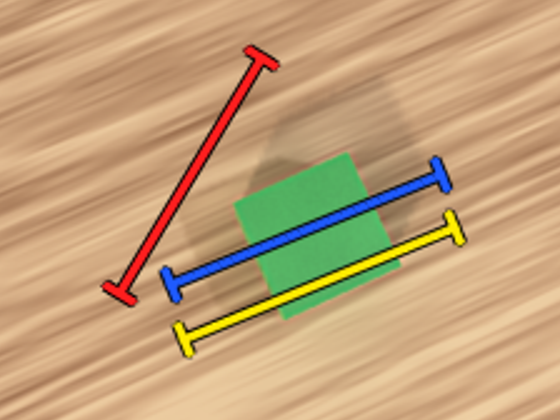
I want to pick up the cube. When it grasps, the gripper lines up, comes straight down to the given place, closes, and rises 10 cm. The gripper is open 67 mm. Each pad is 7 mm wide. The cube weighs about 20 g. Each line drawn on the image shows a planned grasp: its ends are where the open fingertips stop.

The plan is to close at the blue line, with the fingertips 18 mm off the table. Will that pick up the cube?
Yes
